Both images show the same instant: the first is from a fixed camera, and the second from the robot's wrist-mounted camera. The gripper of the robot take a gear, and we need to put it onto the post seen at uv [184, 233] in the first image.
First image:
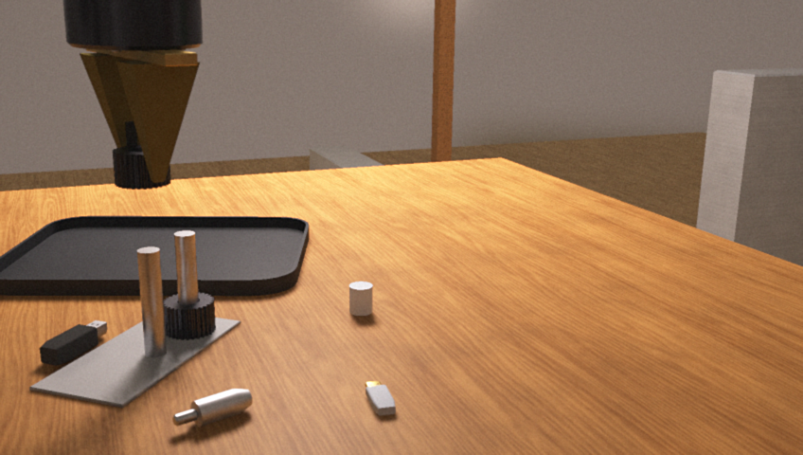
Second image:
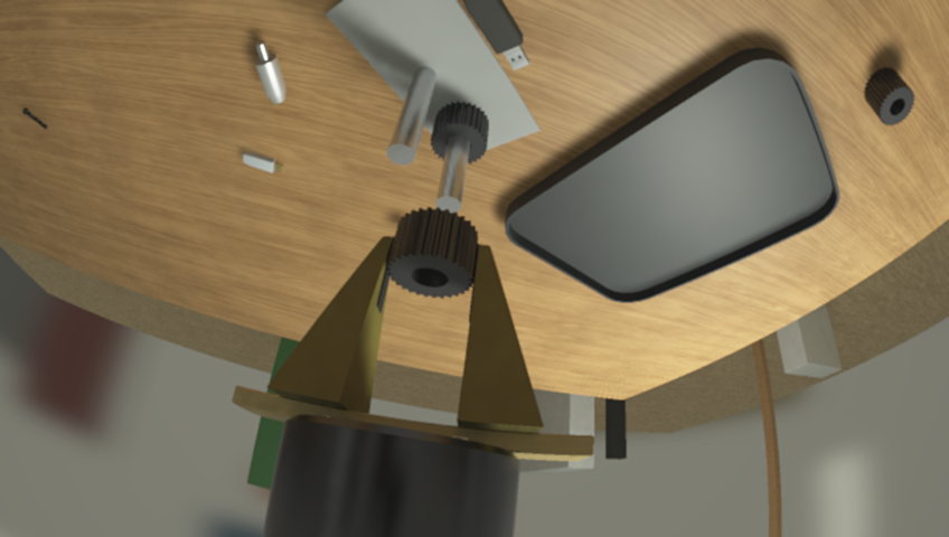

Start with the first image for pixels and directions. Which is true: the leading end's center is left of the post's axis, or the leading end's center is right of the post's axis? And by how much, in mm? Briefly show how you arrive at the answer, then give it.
Leading end at [143, 183], post at [184, 233]
Gap along the axis ≈ 32.4 mm
Pushed straight on, it lands at [147, 239]
Its miss has a component of 37.6 px left
Scale that way ≈ 1.82 px/mm
Offset = 37.6 / 1.82 = 20.7 mm
Answer: left, 20.7 mm
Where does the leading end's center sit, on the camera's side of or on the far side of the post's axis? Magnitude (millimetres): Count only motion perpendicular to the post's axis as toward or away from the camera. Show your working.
The first image: leading end at [143, 183], post at [184, 233]
The second image: leading end at [437, 233], post at [448, 204]
Let g be the gap along the axis, d the offset away from the first image's camera, and s the offset to the right in the first image
s ≈ -20.7 mm
In the first image it looks 29.0 mm out along the axis: 0.96 g + 0.27 d + 0.01 s = 29.0
In the second image it looks -2.2 mm across the axis (right is positive): 0.96 d - 0.27 s = -2.2
Solving: g = 32.7 mm, d = -8.1 mm
Answer: camera's side, 8.1 mm
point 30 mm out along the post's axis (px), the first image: [181, 182]
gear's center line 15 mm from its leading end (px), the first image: [141, 156]
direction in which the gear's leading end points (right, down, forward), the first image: [-0.02, 0.96, 0.28]
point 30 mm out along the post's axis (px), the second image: [439, 260]
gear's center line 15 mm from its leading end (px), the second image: [431, 268]
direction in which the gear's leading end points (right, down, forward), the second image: [0.11, -0.84, 0.53]
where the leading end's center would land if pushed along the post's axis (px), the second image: [448, 170]
